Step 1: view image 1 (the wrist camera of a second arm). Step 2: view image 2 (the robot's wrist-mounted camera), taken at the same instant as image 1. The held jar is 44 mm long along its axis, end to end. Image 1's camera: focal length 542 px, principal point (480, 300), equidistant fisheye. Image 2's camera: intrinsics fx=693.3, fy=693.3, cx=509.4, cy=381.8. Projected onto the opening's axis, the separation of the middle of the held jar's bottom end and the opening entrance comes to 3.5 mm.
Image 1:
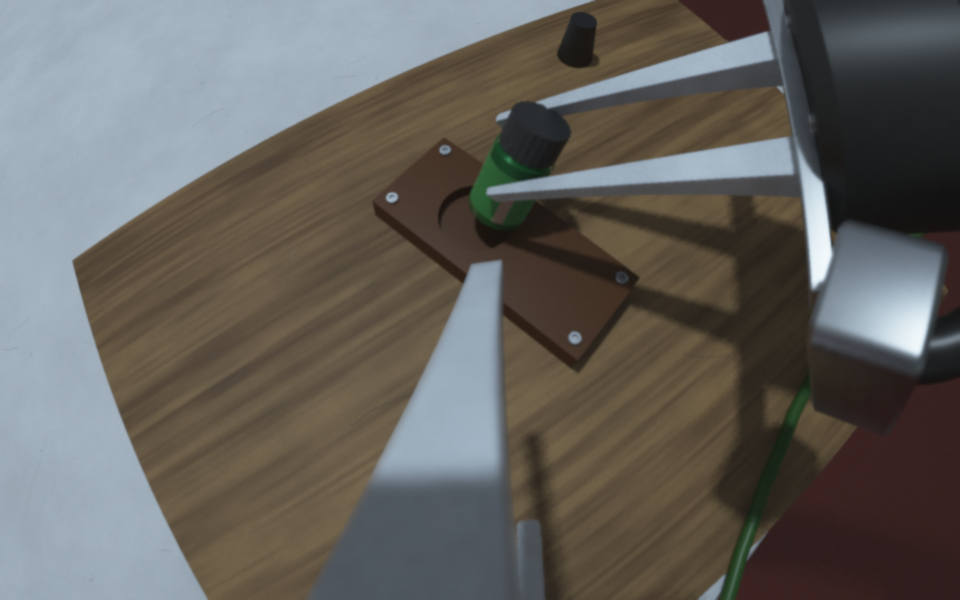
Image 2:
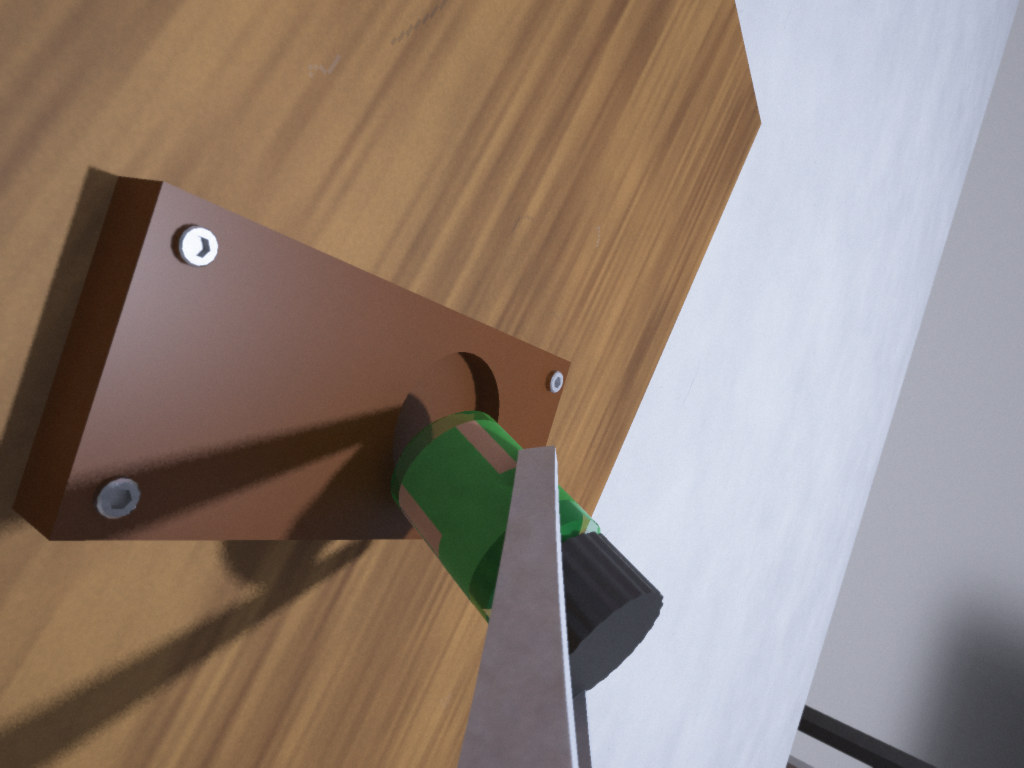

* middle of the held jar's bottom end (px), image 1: (494, 211)
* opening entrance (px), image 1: (476, 217)
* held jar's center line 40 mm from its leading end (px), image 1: (537, 128)
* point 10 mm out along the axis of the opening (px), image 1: (477, 202)
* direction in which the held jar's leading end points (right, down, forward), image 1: [-0.33, 0.57, 0.75]
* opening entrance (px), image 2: (450, 428)
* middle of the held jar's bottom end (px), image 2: (440, 455)
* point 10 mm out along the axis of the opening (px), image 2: (492, 443)
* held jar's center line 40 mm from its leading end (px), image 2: (591, 628)
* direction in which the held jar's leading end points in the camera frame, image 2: [-0.59, -0.55, 0.59]
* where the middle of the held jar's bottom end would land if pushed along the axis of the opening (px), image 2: (426, 449)
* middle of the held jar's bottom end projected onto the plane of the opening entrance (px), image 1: (493, 216)

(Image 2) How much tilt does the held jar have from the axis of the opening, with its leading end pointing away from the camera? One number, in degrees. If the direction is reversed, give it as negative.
1

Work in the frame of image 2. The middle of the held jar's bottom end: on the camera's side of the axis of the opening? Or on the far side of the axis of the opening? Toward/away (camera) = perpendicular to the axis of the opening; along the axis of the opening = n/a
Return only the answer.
camera's side

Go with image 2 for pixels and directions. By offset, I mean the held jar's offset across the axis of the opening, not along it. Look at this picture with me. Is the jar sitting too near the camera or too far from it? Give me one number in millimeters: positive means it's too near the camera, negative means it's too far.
+4.3 mm

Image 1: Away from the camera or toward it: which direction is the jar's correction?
Toward the camera.

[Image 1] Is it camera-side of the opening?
No.
